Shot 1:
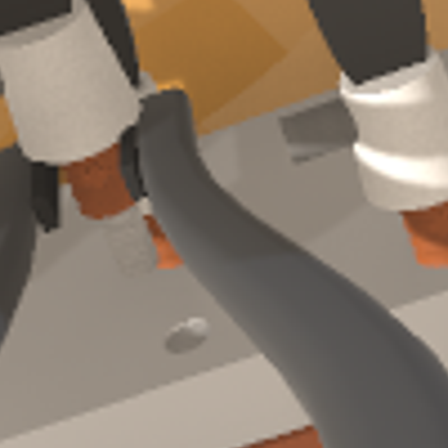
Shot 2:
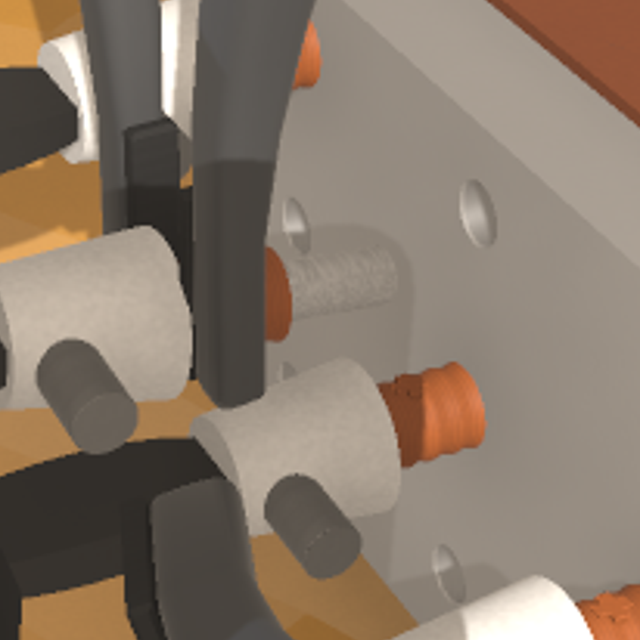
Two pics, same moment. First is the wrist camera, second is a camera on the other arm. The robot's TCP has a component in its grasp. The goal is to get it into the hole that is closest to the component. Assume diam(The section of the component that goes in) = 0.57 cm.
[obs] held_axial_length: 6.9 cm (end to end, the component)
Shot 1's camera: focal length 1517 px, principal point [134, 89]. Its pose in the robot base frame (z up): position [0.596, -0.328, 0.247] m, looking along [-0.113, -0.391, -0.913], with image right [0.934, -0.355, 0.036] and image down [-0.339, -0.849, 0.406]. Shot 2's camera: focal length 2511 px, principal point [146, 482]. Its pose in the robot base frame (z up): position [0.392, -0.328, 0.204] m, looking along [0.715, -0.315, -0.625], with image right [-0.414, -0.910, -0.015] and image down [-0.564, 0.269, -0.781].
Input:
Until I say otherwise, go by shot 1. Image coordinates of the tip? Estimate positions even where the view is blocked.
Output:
[140, 265]
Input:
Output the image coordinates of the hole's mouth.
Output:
[187, 336]
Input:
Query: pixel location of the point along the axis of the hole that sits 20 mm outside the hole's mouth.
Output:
[135, 217]
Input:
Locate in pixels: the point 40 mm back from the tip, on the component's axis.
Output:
[35, 19]
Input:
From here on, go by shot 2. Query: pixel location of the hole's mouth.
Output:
[478, 214]
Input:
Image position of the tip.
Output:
[383, 275]
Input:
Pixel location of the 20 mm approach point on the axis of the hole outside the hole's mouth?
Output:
[294, 263]
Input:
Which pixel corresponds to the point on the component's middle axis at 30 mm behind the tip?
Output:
[92, 323]
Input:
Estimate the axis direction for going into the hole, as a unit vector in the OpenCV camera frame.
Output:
[0.91, -0.27, 0.31]
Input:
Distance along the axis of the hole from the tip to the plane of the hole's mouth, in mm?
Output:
11.6 mm
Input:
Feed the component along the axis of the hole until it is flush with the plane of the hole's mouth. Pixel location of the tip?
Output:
[488, 246]
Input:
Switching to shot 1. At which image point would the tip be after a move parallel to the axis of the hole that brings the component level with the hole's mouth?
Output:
[170, 332]
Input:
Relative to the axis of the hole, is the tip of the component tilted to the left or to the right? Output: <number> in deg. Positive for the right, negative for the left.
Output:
-0.6
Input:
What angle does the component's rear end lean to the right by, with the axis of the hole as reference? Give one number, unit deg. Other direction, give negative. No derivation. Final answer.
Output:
+0.6
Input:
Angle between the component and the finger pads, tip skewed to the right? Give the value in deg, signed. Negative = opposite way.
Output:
-1.5
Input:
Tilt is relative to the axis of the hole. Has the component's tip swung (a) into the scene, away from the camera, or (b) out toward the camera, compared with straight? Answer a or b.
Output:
a
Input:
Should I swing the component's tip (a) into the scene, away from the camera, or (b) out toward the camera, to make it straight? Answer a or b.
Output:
b
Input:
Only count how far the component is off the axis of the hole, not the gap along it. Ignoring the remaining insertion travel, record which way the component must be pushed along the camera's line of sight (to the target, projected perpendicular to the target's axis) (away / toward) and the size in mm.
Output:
Toward, 2.7 mm
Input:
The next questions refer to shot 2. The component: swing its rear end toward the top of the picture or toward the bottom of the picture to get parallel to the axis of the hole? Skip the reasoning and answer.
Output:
Down
